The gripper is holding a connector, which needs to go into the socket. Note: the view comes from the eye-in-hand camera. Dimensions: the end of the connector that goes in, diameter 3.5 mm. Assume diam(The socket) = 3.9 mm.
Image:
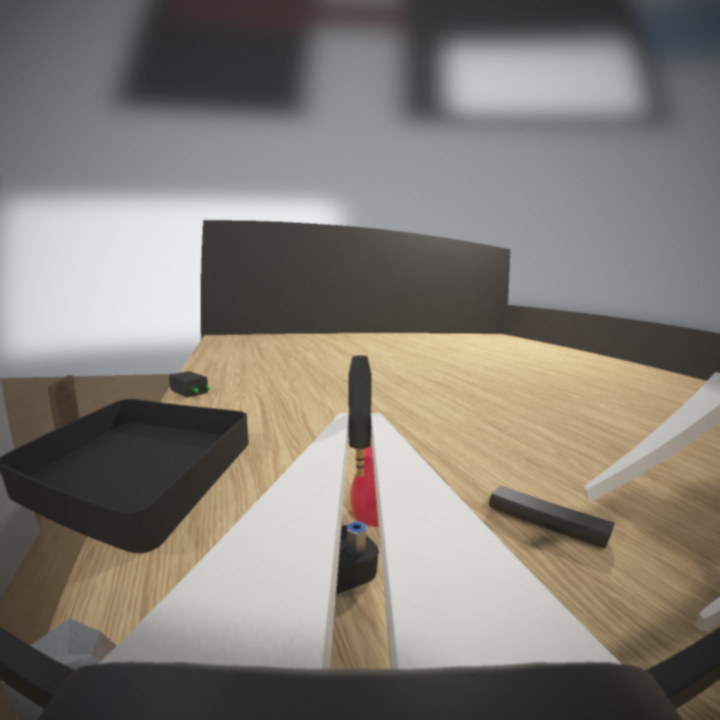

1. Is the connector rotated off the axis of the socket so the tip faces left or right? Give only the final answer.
right

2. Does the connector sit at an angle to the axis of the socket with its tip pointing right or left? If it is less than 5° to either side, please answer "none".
none

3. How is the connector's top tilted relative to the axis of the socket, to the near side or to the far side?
far side

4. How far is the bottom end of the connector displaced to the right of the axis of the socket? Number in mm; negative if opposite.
0.5

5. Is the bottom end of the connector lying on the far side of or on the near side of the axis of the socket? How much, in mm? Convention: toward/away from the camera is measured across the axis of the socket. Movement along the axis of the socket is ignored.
3.1 mm to the near side

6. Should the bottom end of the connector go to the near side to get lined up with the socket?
no
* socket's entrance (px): [356, 526]
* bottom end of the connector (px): [359, 475]
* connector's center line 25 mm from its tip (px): [359, 419]
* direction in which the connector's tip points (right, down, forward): [0.00, 0.99, 0.15]
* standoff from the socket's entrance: 29.5 mm
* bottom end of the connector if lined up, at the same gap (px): [359, 472]
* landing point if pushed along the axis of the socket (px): [357, 530]
